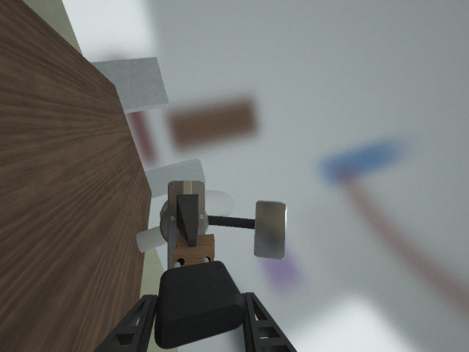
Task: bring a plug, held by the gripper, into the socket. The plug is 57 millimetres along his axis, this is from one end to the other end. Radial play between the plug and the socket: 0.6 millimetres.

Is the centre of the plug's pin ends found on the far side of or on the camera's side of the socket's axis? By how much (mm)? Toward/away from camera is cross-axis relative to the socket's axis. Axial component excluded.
camera's side, 2.6 mm

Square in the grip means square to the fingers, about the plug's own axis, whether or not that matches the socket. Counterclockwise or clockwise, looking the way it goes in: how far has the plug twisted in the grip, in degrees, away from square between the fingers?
counterclockwise, 5 degrees

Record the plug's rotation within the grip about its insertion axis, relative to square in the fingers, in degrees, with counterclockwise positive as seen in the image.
+5°

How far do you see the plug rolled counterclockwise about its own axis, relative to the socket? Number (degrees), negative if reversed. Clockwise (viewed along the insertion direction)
2

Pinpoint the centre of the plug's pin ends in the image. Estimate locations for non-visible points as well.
(191, 262)

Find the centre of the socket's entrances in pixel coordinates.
(194, 261)

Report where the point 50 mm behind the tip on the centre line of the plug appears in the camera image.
(202, 313)

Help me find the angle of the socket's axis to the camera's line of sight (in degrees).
23 degrees

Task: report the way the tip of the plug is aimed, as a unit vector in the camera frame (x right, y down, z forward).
[-0.30, 0.00, 0.95]

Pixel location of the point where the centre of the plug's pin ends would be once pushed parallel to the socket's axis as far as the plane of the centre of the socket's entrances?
(192, 257)

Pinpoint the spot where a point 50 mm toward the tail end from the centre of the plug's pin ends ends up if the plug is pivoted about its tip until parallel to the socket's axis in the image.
(181, 314)
